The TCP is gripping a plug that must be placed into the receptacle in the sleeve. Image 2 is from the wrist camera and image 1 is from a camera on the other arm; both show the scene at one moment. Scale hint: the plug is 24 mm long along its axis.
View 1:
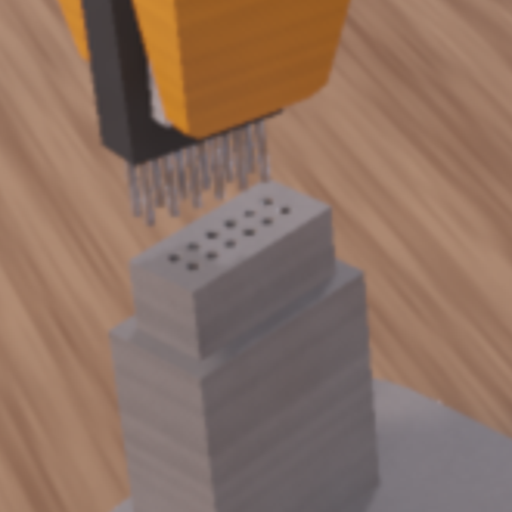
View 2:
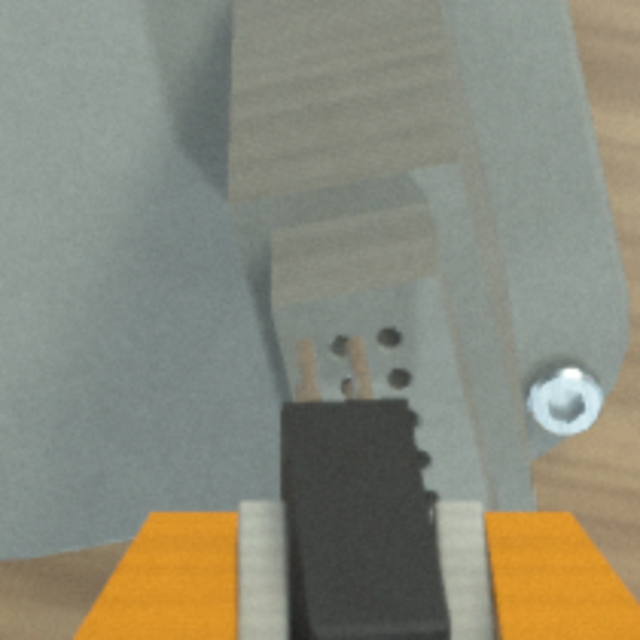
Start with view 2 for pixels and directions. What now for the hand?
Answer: Tilt the plug's rear end 4° left, pivoting on its tip. Twist it 12° counterclockwise, as seen from its rear end. Shift the plug 3 mm right and 5 mm away from the camera. Then guide it straight in.
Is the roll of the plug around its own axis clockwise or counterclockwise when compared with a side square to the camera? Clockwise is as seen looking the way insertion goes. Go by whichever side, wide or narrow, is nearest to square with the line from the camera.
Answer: clockwise
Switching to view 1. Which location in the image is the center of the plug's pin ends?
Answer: [201, 197]
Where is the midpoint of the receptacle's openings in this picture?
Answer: [231, 233]
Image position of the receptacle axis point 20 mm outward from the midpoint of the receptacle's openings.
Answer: [212, 53]
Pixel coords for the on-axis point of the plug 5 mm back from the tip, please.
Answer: [196, 150]
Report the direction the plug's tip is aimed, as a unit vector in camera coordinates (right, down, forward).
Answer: [0.09, 0.90, 0.43]
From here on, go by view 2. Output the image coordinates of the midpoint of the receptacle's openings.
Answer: [390, 446]
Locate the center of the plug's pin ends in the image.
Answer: [329, 453]
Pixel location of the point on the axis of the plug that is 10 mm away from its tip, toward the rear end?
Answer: [348, 578]
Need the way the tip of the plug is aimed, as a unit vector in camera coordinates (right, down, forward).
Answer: [-0.07, -0.32, 0.94]
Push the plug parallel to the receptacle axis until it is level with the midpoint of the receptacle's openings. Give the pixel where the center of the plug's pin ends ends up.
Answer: [326, 370]
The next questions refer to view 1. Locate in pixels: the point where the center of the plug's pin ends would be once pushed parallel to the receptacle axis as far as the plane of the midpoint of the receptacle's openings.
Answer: [209, 264]
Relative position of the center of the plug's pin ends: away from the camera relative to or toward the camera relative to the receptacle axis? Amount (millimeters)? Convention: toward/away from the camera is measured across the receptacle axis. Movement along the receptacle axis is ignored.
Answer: 5 mm toward
